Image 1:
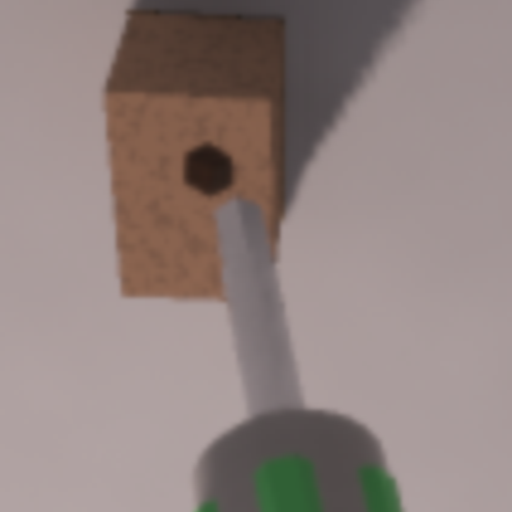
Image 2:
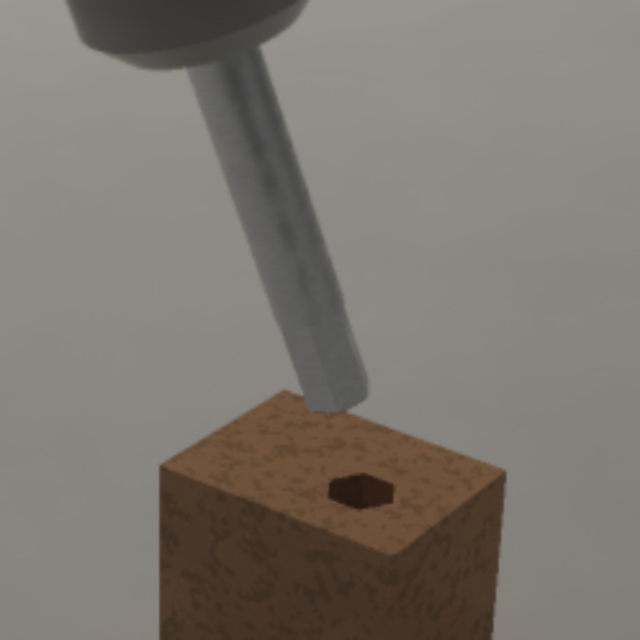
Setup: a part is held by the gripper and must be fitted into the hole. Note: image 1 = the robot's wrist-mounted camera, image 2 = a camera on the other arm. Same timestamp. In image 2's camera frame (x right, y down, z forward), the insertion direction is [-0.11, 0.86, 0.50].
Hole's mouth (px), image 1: [208, 169]
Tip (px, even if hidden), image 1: [238, 216]
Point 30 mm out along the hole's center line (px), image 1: [186, 286]
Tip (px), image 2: [340, 398]
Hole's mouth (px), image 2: [361, 491]
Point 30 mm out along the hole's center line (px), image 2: [374, 219]
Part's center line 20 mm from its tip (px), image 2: [278, 217]
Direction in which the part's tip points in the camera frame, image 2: [0.21, 0.81, 0.54]
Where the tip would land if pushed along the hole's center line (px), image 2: [335, 511]
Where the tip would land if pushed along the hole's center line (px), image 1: [245, 170]

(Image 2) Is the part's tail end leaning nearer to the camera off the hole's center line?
Yes

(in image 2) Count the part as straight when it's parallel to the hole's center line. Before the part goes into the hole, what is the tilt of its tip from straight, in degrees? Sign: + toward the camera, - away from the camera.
-2°

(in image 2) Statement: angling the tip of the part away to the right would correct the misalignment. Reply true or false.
false

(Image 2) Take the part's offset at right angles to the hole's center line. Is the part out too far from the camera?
No
